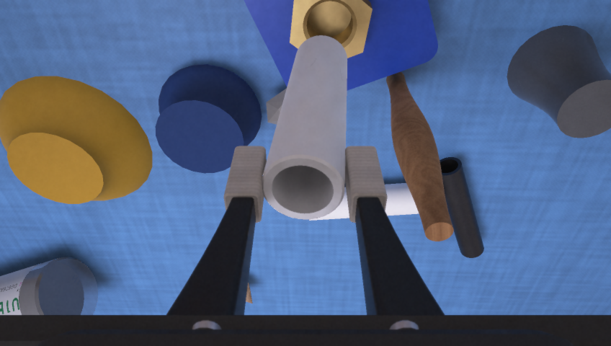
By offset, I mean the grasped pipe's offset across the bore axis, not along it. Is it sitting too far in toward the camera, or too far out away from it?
Too far out away from it
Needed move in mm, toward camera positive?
3.2 mm
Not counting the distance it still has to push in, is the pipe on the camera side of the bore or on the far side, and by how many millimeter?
On the far side, 3.2 mm.
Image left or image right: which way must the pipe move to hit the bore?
Image right
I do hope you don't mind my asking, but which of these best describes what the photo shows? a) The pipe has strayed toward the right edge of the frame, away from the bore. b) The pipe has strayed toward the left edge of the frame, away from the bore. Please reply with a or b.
b
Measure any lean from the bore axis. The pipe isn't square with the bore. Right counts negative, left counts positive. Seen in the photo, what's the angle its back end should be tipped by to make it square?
-3°
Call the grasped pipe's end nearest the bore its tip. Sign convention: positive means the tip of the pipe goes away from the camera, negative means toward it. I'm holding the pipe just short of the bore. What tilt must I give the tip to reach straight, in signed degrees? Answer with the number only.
-2
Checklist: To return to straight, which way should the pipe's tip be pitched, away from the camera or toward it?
The tip should be pitched 2° toward the camera.
